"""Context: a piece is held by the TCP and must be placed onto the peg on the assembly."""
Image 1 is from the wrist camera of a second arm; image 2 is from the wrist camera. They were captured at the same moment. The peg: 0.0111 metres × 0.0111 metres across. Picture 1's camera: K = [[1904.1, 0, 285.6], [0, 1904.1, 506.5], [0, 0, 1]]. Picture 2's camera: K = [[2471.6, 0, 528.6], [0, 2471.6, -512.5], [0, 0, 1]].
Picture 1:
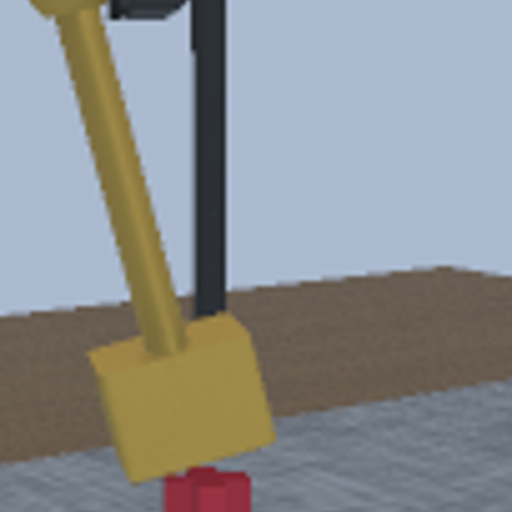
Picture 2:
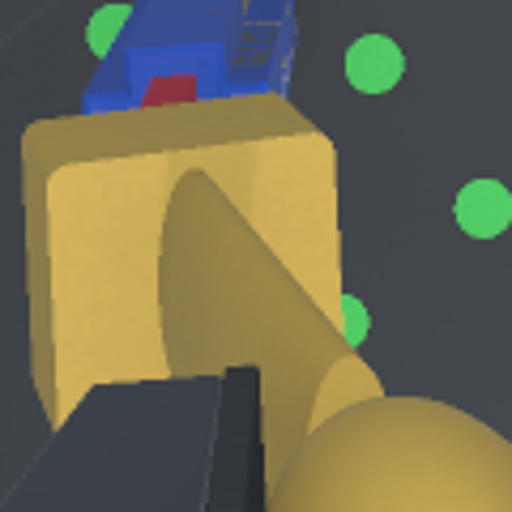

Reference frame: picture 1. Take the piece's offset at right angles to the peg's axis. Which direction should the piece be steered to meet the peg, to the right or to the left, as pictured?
It should be steered to the right.

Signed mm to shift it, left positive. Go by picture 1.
-1.5 mm

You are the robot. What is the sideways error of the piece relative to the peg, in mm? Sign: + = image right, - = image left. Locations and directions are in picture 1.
-1.5 mm

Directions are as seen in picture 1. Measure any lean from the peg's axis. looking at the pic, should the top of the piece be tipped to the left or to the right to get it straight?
right

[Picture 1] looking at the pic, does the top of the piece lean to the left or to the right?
left

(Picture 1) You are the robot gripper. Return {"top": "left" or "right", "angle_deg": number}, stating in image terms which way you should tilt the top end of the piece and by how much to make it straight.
{"top": "right", "angle_deg": 15}
